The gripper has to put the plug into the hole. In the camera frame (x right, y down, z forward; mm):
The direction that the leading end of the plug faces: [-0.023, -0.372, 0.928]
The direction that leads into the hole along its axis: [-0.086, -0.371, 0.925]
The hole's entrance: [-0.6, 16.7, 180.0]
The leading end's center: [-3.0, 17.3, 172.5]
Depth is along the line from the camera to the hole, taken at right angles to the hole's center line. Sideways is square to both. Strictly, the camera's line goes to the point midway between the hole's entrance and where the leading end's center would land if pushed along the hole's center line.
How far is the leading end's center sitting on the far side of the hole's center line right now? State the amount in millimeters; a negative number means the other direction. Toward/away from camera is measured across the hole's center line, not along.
-3
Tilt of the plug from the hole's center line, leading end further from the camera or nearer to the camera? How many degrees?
further, 1°
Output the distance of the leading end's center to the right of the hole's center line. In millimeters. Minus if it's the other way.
-3
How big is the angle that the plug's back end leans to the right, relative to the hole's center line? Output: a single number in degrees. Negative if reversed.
-4
